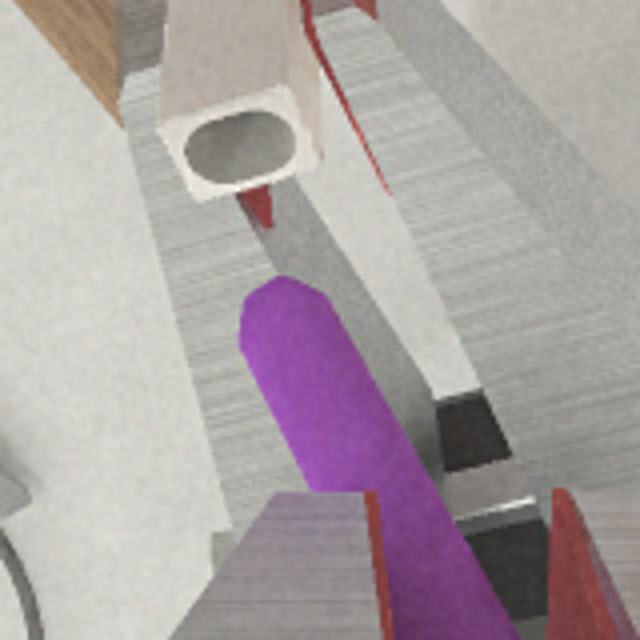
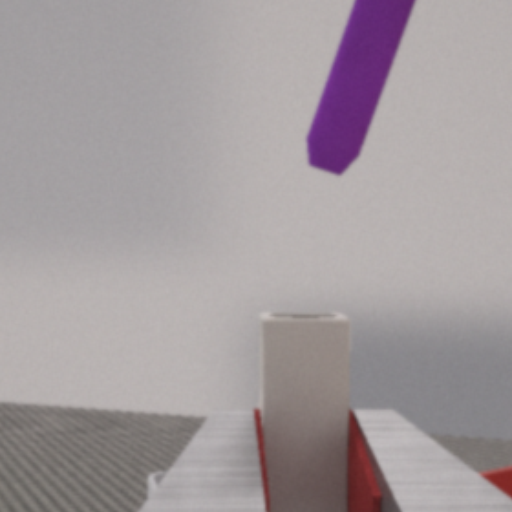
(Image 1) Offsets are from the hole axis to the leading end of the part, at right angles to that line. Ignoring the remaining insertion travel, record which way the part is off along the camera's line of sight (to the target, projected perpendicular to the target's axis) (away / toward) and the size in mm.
Toward, 2 mm

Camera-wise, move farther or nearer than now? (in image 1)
Farther

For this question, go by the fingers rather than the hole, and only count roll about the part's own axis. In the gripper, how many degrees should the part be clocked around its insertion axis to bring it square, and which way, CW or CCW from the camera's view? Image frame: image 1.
25° CW

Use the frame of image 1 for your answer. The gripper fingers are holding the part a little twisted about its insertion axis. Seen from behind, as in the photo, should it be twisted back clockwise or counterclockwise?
Clockwise

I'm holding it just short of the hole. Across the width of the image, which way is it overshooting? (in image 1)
To the right.

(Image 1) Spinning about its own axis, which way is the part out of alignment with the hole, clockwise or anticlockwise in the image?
It's out anticlockwise.

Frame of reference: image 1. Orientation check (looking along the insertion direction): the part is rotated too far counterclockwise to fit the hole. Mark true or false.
True

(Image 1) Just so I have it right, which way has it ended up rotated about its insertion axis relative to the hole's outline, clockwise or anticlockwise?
Anticlockwise

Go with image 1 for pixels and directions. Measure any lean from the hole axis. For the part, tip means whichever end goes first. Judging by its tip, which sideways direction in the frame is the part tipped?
Left

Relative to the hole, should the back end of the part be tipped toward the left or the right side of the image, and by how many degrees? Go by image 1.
Toward the left side, 20 degrees
